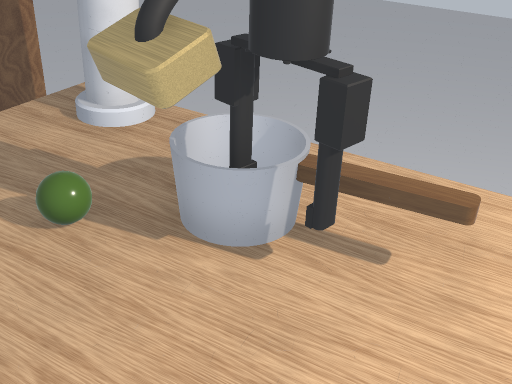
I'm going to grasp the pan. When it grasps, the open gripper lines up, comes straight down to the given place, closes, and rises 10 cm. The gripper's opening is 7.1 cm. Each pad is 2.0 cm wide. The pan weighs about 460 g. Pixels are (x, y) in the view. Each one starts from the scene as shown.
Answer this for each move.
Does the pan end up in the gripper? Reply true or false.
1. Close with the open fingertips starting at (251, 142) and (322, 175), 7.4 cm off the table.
false
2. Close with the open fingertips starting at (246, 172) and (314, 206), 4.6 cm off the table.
true
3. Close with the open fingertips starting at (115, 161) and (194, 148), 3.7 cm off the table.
false
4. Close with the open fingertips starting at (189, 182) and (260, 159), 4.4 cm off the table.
false
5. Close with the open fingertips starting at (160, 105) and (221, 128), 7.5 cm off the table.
false
